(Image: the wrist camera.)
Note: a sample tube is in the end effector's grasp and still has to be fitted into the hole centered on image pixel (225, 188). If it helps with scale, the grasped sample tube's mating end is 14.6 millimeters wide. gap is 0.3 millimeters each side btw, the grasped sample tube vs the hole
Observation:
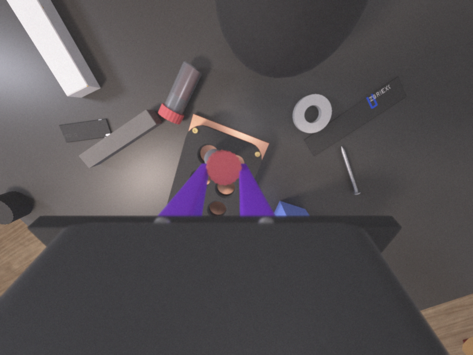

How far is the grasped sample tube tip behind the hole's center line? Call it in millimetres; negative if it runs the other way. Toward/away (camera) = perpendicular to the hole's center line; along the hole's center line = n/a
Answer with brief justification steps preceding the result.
Tip at (214, 158), hole at (225, 188)
Gap along the axis ≈ 7.7 mm
Pushed straight in, it lands at (215, 156)
Its miss has a component of 27.4 px toward the viewer
Scale that way ≈ 1.18 px/mm
Offset = 27.4 / 1.18 = 23.2 mm
So: -23.2
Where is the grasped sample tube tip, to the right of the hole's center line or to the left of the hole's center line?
left
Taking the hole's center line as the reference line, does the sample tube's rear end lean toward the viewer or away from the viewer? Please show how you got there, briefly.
Tip at (214, 158)
30 mm back along its center line: (220, 164)
If it were straight, that would be at (207, 170)
The difference has a component of 9.2 px toward the viewer
At about 1.63 px/mm, that's 9.2 / 1.63 = 5.6 mm
Its rear end leans asin(5.6 / 30) = 11° that way, so its tip points away from the viewer
So: toward
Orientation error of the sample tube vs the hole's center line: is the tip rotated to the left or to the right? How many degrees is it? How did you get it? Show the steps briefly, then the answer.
Tip at (214, 158)
30 mm back along its center line: (220, 164)
If it were straight, that would be at (207, 170)
The difference has a component of 11.3 px to the right
At about 1.73 px/mm, that's 11.3 / 1.73 = 6.5 mm
Its rear end leans asin(6.5 / 30) = 13° that way, so its tip points to the left
So: 13° left
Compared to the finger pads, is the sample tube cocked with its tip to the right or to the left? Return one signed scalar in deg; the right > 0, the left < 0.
-14
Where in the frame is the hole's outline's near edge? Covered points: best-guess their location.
(228, 180)
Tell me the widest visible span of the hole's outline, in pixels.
18
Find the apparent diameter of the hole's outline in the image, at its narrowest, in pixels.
17
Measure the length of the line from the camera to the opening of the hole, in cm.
15.2 cm
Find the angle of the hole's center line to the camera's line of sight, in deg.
23
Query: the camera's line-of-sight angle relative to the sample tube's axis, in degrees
10
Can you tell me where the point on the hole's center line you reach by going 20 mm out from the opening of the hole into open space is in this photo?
(223, 199)
